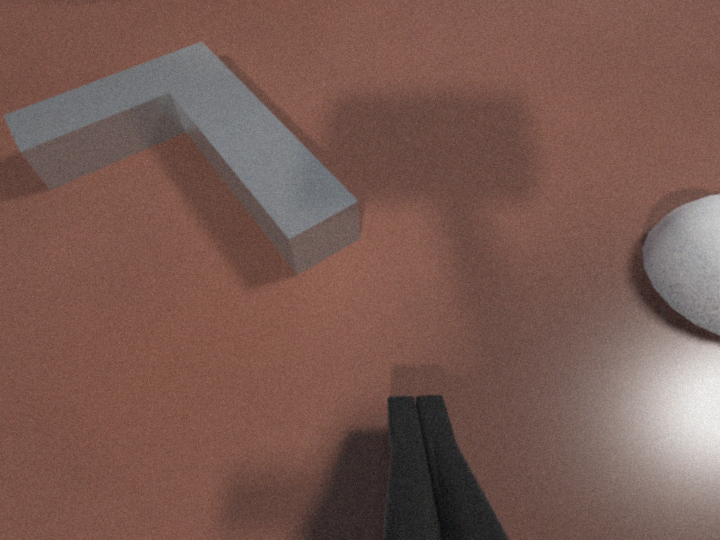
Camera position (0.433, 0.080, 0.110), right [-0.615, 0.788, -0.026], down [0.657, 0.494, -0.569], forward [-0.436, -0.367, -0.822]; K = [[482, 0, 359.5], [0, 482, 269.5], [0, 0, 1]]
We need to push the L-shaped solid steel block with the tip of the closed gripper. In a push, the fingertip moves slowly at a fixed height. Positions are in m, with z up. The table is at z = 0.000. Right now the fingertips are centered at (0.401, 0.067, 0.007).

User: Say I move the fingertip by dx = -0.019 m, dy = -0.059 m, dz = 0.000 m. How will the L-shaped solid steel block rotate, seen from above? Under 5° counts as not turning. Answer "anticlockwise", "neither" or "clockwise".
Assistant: neither
